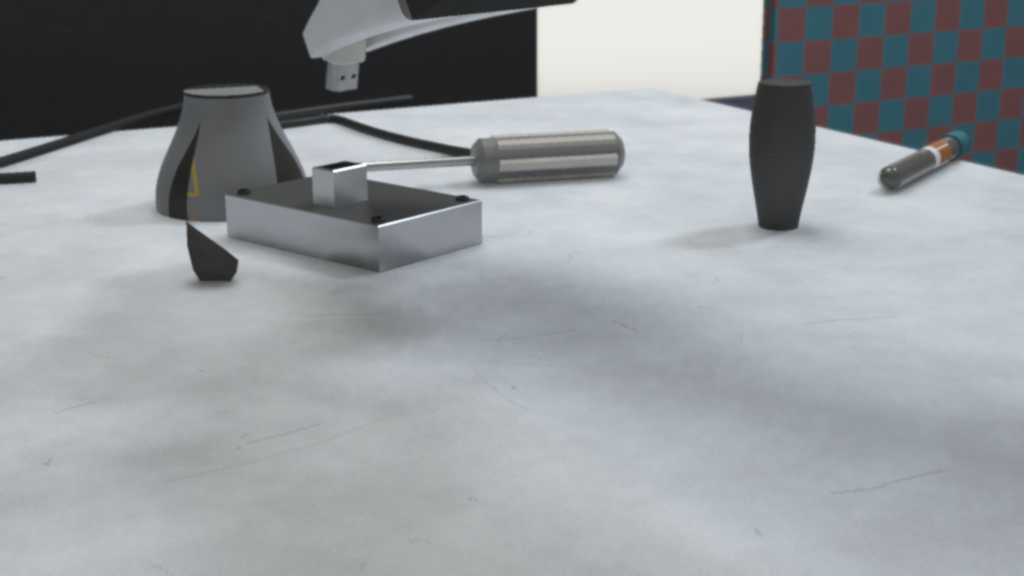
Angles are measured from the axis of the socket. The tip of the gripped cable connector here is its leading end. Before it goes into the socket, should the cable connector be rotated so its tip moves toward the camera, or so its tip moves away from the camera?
It should be rotated so its tip moves toward the camera.
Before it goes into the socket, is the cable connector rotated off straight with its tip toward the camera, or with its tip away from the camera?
It's rotated with its tip away from the camera.
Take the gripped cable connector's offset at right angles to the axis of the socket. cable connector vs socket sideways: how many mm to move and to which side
2.0 mm, left
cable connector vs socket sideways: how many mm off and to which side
2.0 mm, right
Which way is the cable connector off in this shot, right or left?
It's off to the right.
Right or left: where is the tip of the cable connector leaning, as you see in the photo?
left
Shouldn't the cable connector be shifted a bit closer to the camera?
Yes
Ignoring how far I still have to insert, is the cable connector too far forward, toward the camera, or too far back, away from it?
It's too far back.
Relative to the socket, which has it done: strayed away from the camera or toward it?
away
